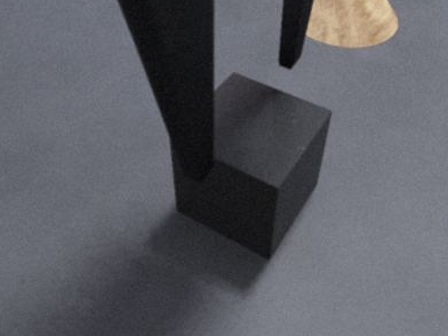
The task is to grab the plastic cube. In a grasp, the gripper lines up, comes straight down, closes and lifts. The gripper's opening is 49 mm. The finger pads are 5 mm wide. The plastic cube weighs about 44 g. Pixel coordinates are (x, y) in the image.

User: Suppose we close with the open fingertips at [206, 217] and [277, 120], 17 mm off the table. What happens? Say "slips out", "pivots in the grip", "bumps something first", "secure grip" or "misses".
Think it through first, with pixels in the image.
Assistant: Way in: clear.
The fingers overlap it by 19 mm from their tips.
Width at the pads: 36 mm
Once gripped, the pads press on it head-on.
Weight: about 44 g
Center of mass: [251, 163], 2 mm horizontally from the middle of where it's gripped
The pads can hold that.
Answer: secure grip
